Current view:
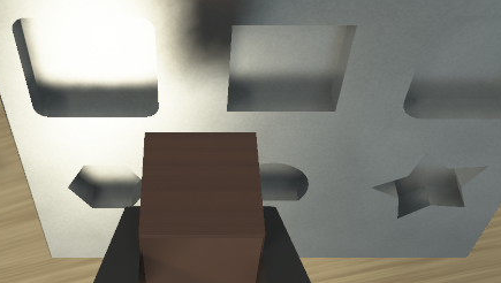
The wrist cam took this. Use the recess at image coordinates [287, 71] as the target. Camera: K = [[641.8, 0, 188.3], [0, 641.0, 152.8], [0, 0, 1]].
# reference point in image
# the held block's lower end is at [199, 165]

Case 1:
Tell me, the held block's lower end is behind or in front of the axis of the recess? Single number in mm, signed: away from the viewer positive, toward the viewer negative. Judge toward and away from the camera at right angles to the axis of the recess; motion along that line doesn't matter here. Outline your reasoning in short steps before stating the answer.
Leading end at [199, 165], recess at [287, 71]
Gap along the axis ≈ 22.0 mm
Pushed straight in, it lands at [198, 97]
Its miss has a component of 18.9 px away from the viewer
Scale that way ≈ 2.91 px/mm
Offset = 18.9 / 2.91 = 6.5 mm
Answer: 6.5
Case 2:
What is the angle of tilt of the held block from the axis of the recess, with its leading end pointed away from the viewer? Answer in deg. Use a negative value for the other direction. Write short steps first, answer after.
Leading end at [199, 165]
20 mm back along its center line: [200, 239]
If it were straight, that would be at [200, 239]
The difference has a component of 0.0 px away from the viewer
At about 2.59 px/mm, that's 0.0 / 2.59 = 0.0 mm
Its rear end leans asin(0.0 / 20) = 0° that way
Answer: 0
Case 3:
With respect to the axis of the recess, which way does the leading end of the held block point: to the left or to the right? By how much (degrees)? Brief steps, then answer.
Leading end at [199, 165]
20 mm back along its center line: [200, 239]
If it were straight, that would be at [200, 239]
The difference has a component of 0.1 px to the right
At about 4.72 px/mm, that's 0.1 / 4.72 = 0.0 mm
Its rear end leans asin(0.0 / 20) = 0° that way
Answer: 0 deg
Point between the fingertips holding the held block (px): [200, 216]
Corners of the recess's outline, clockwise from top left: [232, 25], [357, 25], [335, 111], [226, 111]
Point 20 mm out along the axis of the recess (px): [296, 132]
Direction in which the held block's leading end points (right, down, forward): [0.00, -0.77, 0.64]
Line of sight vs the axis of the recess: 43 deg
